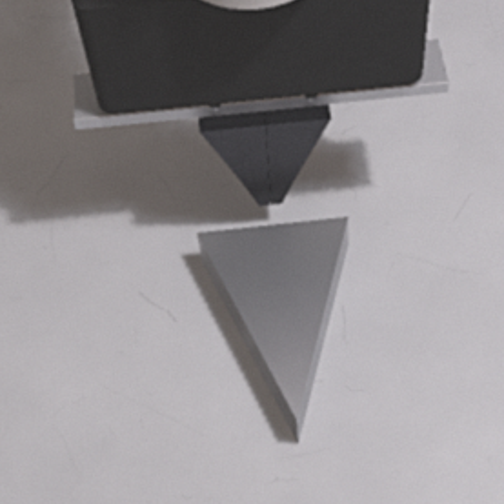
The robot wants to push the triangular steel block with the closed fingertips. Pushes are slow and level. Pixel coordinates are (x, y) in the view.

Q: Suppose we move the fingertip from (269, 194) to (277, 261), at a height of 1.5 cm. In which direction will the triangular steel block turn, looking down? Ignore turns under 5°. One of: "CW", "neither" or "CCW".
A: neither
